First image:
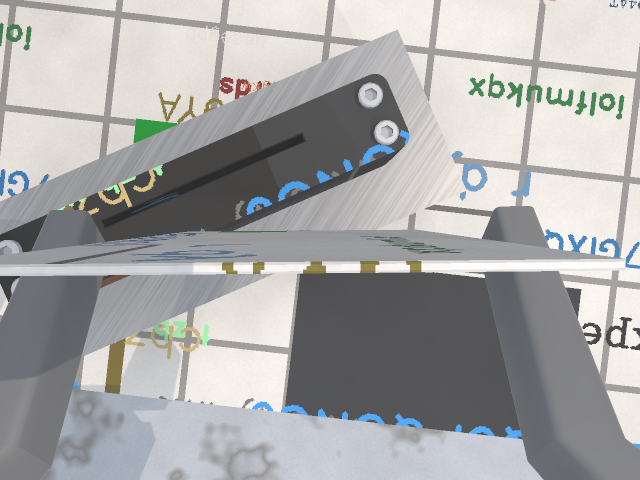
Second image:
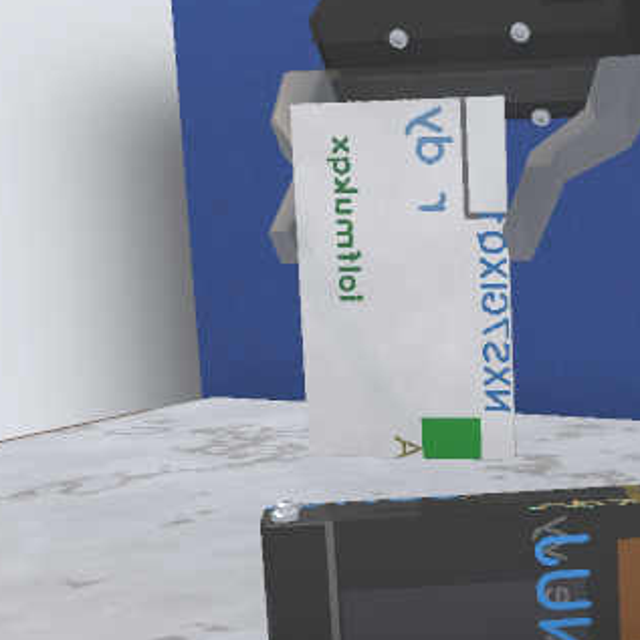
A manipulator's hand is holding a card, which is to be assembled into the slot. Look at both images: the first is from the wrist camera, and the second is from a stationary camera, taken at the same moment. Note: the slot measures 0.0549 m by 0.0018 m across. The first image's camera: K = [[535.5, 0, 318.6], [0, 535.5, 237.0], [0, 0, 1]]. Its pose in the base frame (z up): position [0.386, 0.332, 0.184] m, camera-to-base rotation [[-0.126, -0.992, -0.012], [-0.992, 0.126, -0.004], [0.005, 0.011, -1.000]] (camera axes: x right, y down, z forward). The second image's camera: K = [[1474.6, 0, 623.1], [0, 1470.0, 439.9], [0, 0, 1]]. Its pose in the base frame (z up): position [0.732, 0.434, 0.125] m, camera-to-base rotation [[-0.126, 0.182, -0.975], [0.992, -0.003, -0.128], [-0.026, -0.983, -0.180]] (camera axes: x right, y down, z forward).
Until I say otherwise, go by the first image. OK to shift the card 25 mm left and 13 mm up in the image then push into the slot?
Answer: Not yet. Roll the card 22.9° counterclockwise, as seen from its tail end. Then make that move, and push it straight in.
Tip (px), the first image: [302, 232]
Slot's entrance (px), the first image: [203, 180]
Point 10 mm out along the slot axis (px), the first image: [193, 176]
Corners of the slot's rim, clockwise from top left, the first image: [103, 219], [299, 134], [302, 141], [106, 226]
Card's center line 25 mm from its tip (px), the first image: [299, 236]
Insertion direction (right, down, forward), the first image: [-0.01, -0.01, 1.00]
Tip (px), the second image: [410, 457]
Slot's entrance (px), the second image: [491, 504]
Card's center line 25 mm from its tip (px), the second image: [406, 356]
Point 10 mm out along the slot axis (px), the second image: [489, 462]
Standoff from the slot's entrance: 8 mm
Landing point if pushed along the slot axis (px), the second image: [412, 489]
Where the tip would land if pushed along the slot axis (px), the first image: [303, 232]

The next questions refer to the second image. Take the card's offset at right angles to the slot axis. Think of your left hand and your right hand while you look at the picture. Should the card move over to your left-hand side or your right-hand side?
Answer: It should move over to the right-hand side.

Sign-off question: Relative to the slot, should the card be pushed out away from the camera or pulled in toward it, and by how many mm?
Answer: In toward the camera, 21 mm

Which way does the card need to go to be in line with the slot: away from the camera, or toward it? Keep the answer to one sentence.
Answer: It needs to go toward the camera.
